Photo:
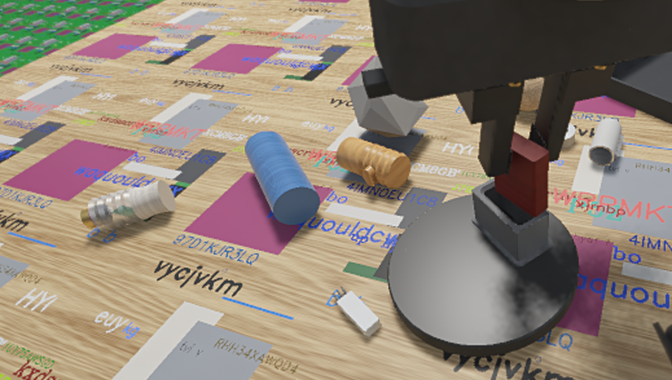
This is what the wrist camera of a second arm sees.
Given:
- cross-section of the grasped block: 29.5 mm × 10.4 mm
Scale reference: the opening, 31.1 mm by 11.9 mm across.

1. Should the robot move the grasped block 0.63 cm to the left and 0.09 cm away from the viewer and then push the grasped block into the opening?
Not yet. Roll the grasped block 6.2° clockwise, as seen from its rear end. Then make that move, and push it straight in.
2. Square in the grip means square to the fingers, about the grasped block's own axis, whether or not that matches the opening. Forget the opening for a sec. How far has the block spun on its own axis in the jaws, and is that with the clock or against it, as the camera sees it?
19.3 degrees against the clock
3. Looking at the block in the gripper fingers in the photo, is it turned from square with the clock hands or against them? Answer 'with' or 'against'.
against
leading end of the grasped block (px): (520, 198)
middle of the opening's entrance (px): (508, 201)
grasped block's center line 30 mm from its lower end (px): (519, 151)
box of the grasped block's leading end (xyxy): [493, 179, 549, 218]
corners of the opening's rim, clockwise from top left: (481, 190), (500, 180), (537, 212), (518, 223)
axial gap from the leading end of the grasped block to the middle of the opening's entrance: 0.25 cm
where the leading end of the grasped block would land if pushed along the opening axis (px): (521, 201)
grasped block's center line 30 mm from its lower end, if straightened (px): (519, 151)
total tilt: 0.0°
